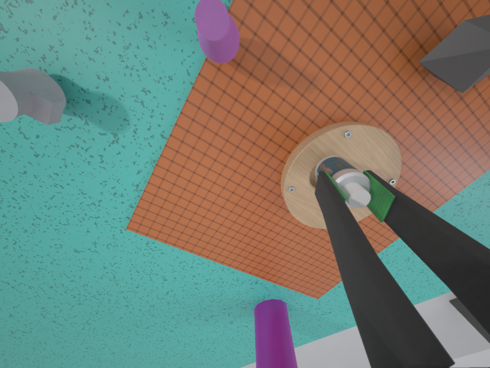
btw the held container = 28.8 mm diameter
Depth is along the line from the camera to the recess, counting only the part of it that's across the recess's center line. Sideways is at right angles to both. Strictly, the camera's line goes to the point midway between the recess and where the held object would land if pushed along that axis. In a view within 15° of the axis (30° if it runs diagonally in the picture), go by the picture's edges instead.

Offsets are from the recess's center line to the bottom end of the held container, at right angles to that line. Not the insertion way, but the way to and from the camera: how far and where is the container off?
6.9 mm too close to the camera

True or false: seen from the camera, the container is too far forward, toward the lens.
True

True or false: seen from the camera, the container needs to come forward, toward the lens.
False

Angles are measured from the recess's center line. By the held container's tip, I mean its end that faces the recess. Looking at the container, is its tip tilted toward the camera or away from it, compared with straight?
away

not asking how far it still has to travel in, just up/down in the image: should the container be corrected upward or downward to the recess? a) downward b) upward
a
